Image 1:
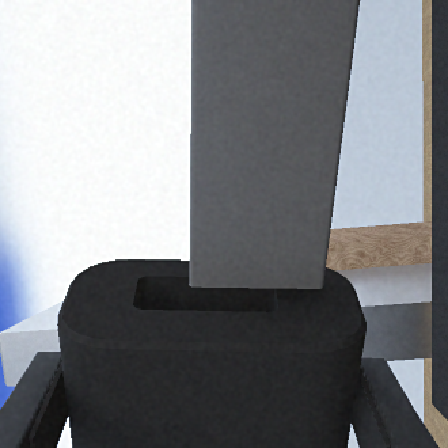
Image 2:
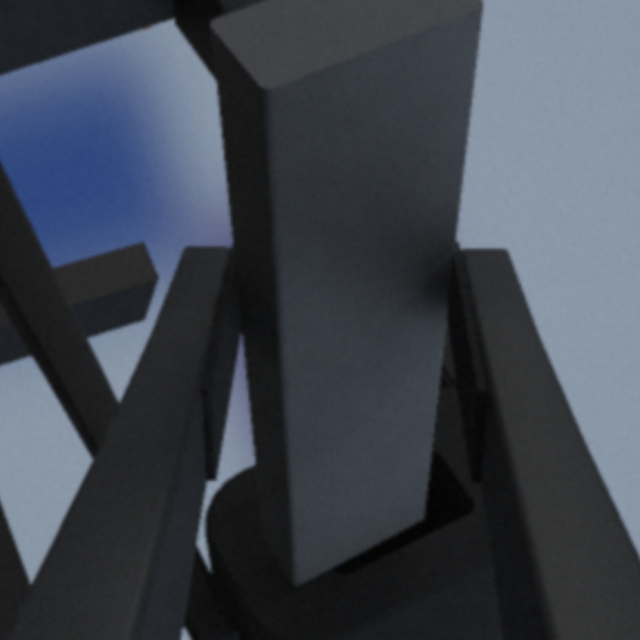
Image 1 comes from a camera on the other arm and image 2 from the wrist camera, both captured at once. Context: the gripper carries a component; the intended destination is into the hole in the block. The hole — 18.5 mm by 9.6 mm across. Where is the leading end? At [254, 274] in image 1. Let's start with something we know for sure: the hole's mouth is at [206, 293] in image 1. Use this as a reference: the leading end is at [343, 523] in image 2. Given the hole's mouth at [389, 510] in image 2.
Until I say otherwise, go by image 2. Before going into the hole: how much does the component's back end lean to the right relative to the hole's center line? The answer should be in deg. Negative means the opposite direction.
-1
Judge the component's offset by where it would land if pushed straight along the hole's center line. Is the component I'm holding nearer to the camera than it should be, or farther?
It's nearer than it should be.
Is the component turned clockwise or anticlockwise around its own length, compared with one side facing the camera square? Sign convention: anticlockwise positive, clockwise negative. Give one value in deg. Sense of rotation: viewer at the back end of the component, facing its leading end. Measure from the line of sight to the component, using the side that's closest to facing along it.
31
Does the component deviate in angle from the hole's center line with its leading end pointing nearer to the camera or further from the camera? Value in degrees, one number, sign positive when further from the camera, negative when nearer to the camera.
0
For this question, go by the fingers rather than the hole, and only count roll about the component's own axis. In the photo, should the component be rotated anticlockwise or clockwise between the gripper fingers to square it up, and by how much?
It should be rotated 31° clockwise between the fingers.
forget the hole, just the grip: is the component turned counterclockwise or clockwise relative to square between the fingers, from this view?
counterclockwise
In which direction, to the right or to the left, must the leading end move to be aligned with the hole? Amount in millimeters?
Right, 5 mm
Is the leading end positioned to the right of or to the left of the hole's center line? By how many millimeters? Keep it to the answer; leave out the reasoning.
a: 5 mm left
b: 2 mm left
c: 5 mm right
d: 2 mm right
a
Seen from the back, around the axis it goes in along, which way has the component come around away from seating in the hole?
Counterclockwise
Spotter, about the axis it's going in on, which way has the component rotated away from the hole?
Counterclockwise
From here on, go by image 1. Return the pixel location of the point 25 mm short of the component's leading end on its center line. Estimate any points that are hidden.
[268, 64]
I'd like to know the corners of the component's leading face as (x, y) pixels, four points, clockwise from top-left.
[189, 260], [315, 261], [324, 289], [188, 287]
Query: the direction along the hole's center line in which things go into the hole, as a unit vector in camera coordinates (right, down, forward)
[-0.01, 0.81, 0.58]
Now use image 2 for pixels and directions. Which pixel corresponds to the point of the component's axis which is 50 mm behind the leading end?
[346, 217]
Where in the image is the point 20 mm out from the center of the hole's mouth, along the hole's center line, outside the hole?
[397, 414]
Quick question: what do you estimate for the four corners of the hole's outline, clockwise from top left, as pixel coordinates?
[298, 512], [435, 446], [479, 509], [339, 579]
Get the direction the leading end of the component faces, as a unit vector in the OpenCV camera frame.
[0.01, 0.62, 0.79]
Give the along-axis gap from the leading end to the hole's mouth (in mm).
3 mm
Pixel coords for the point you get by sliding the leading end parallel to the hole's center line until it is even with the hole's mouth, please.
[343, 535]
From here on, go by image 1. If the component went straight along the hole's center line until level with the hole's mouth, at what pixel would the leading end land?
[253, 293]
